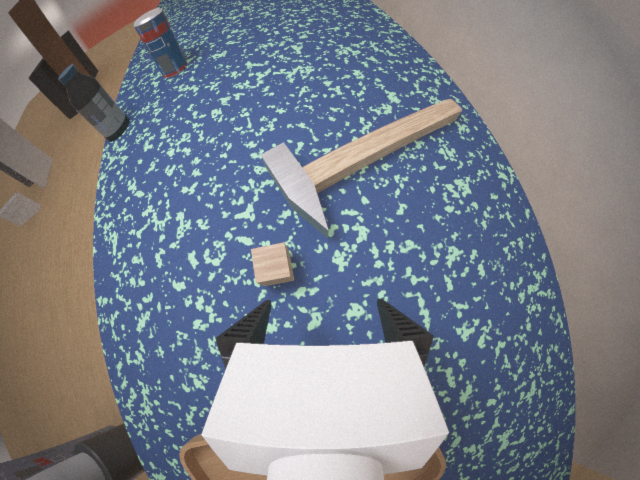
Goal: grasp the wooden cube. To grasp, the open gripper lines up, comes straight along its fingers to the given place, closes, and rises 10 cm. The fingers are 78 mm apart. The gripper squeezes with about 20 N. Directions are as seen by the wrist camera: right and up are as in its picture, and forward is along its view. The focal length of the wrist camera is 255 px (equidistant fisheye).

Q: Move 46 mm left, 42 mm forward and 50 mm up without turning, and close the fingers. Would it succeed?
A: No.

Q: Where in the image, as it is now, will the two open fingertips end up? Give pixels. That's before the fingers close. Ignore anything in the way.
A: (230, 235) and (315, 234)

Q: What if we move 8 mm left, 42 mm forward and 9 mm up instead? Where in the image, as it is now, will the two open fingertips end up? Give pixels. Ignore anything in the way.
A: (270, 281) and (358, 280)

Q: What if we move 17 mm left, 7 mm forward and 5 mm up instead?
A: (251, 293) and (353, 293)

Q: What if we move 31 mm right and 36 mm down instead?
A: (313, 348) and (412, 343)

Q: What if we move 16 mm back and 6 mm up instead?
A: (266, 300) and (382, 298)

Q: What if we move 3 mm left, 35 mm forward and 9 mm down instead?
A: (275, 302) and (364, 301)

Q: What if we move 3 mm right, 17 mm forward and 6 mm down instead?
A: (278, 305) and (375, 303)

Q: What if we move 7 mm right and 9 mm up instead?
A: (280, 290) and (387, 288)

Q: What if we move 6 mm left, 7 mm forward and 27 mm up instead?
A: (264, 264) and (368, 263)
